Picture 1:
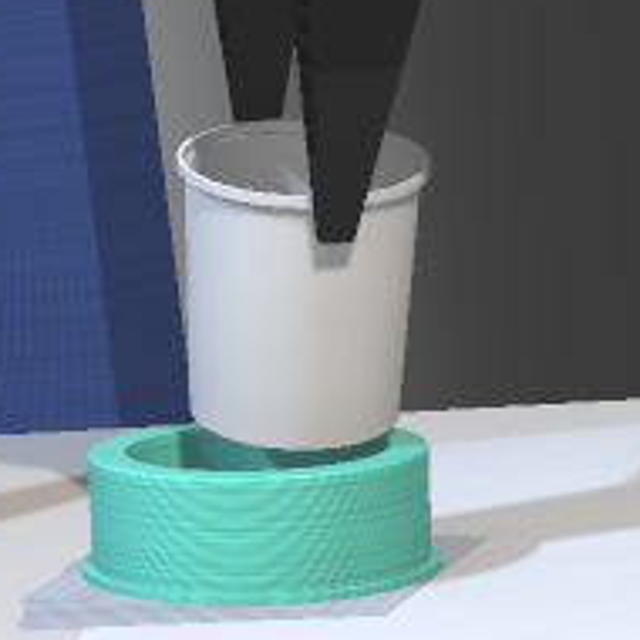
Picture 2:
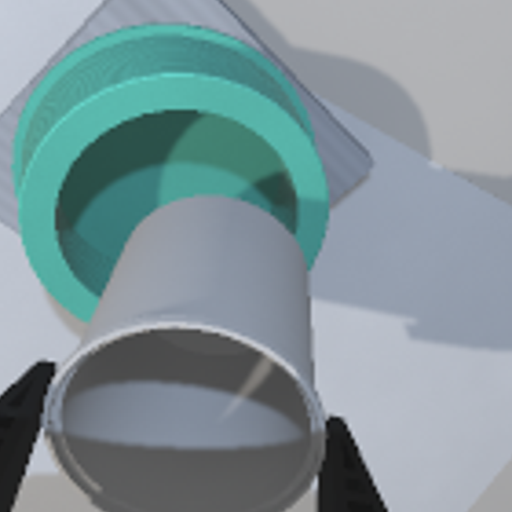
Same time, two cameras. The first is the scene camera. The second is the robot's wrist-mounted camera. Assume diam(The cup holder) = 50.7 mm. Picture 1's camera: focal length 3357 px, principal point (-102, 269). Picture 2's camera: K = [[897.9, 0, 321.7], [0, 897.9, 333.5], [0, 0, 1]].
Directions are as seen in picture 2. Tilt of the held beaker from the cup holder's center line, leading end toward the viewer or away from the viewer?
Away
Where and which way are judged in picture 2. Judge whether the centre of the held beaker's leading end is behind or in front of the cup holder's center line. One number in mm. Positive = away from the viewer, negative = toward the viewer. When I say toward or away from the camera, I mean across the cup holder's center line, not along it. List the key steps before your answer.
Picture 2: leading end at (215, 280), cup holder at (180, 223)
Picture 1: leading end at (294, 408), cup holder at (257, 446)
Let g be the gap along the axis, d the offset away from picture 2's camera, and s the offset to the right in picture 2
s ≈ 4.4 mm
In picture 2 it looks 13.3 mm out along the axis: 0.51 g + 0.86 d - 0.02 s = 13.3
In picture 1 it looks 7.1 mm out along the axis: 0.98 g + 0.1 d + 0.14 s = 7.1
Solving: g = 5.4 mm, d = 12.4 mm
Answer: 12.4
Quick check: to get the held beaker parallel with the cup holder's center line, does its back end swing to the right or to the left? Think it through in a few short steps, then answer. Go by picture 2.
Leading end at (215, 280)
50 mm back along its center line: (186, 434)
If it were straight, that would be at (254, 441)
The difference has a component of 65.0 px to the left
At about 5.92 px/mm, that's 65.0 / 5.92 = 11.0 mm
Its back end leans asin(11.0 / 50) = 13° that way, so its leading end points to the right
Answer: Right
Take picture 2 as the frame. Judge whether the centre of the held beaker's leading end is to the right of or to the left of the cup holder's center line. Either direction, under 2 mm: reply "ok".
Right
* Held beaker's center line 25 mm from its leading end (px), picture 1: (298, 287)
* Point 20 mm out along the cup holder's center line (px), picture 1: (253, 342)
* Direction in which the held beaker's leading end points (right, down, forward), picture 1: [0.01, 0.94, 0.34]
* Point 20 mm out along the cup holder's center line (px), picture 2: (191, 275)
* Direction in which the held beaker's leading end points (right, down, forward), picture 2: [0.00, -0.57, 0.82]
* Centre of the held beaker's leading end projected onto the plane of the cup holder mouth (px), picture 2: (212, 267)
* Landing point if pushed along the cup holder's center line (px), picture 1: (295, 435)
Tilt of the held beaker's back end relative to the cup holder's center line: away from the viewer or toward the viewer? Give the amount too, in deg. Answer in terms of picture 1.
13° toward
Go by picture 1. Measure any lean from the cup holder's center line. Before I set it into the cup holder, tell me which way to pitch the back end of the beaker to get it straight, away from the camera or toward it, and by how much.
Away from the camera by 13°
